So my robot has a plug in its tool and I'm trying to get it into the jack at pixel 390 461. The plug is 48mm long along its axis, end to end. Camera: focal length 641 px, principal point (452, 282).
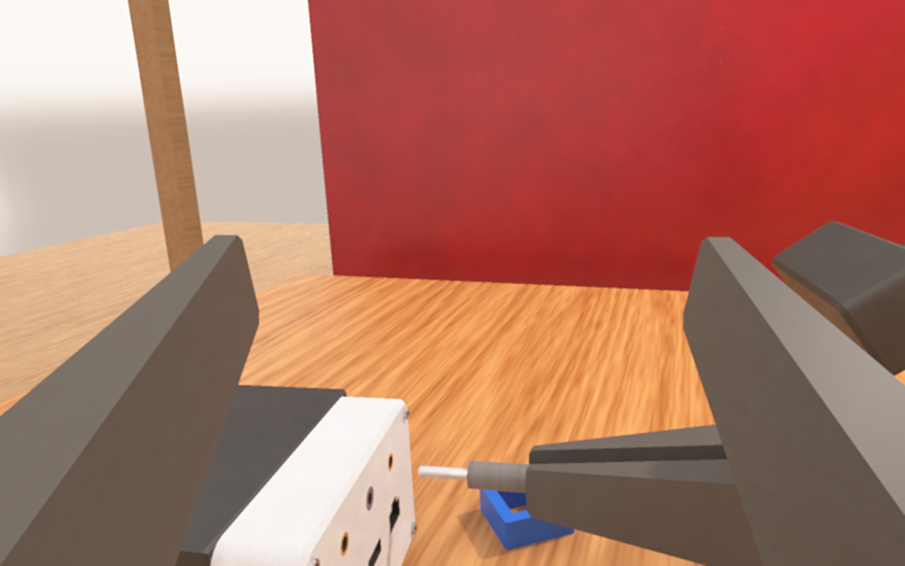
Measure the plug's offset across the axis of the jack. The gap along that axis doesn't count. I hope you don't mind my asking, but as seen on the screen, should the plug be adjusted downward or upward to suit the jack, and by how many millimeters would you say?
Upward, 2.5 mm
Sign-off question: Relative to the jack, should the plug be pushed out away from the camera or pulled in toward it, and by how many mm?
In toward the camera, 7.6 mm
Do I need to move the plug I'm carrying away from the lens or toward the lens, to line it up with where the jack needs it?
I need to move it toward the lens.
